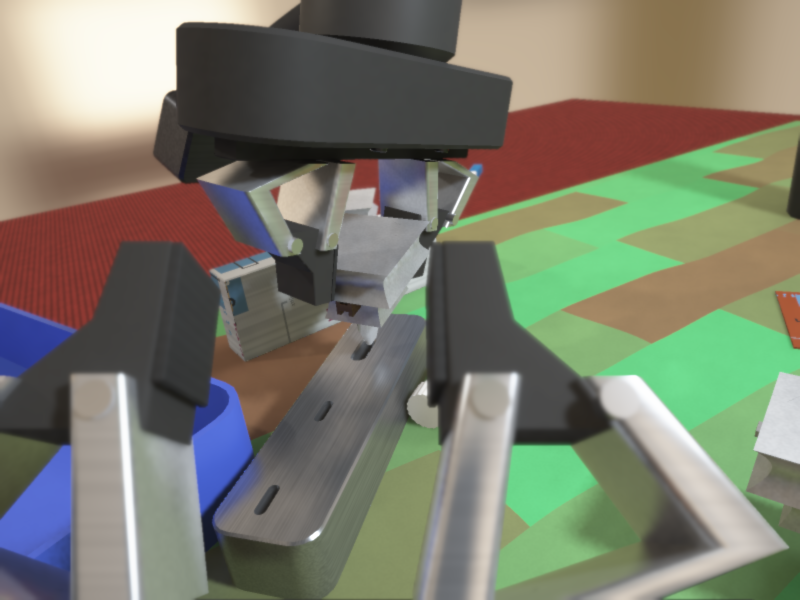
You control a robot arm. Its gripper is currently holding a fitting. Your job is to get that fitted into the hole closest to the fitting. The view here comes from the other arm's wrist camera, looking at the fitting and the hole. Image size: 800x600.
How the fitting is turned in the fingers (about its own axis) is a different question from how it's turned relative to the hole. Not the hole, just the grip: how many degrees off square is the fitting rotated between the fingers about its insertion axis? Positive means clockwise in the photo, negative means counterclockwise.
-17°
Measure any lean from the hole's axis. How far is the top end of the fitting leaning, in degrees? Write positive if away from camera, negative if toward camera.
-6°
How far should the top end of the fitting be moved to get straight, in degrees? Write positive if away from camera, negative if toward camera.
+6°
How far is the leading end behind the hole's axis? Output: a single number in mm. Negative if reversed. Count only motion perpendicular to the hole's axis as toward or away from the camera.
-4.0
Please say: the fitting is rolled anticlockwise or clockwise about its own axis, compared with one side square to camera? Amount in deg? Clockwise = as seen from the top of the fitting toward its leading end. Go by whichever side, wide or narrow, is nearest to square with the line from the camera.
26 degrees clockwise
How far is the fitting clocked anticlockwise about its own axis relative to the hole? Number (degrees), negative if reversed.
-5
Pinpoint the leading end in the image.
(371, 340)
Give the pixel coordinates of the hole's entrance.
(363, 348)
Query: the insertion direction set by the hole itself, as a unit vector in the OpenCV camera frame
[0.11, 0.90, 0.43]
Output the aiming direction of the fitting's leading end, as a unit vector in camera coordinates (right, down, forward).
[0.05, 0.86, 0.51]
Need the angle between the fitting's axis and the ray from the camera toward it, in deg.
55
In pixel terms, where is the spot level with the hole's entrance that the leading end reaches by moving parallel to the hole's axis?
(373, 352)
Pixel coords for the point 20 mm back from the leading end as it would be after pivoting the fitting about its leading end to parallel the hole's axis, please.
(364, 294)
